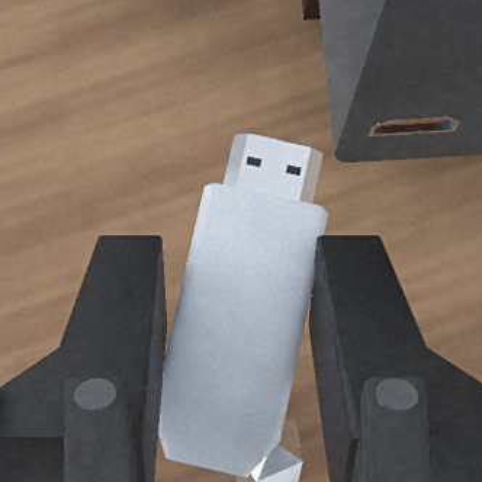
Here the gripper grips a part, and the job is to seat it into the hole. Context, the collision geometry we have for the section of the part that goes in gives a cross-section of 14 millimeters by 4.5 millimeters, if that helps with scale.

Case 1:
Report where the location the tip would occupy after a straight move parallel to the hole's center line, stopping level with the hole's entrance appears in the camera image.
(274, 88)

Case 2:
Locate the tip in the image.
(278, 143)

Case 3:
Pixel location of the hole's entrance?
(415, 126)

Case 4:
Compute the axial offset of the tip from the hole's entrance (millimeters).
9 mm

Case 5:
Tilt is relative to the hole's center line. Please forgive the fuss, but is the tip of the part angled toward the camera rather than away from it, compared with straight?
Yes

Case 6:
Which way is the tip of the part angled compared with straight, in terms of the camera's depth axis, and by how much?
Toward the camera, 4°

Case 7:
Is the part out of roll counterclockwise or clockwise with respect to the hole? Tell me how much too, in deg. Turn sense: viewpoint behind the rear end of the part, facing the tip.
0°

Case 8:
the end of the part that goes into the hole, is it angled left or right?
right

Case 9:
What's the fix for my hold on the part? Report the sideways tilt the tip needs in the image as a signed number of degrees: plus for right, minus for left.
-17°

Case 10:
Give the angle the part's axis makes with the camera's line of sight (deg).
74°

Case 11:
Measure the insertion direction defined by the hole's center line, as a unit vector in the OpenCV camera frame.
[-0.06, -0.97, 0.24]

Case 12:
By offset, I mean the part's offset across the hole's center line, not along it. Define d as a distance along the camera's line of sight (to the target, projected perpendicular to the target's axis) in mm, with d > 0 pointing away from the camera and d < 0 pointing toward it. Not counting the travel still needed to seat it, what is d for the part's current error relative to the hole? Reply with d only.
-22

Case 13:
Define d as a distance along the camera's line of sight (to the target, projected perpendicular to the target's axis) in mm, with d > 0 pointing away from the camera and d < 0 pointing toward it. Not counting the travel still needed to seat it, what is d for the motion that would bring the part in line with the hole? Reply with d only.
22

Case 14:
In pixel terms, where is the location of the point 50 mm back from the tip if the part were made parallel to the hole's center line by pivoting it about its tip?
(305, 475)

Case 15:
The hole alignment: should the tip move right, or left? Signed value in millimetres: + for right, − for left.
23

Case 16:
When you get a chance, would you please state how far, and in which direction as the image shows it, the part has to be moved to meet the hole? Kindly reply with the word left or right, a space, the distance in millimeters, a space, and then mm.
right 23 mm

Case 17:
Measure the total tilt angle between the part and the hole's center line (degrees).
18°

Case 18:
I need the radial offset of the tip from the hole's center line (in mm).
32 mm
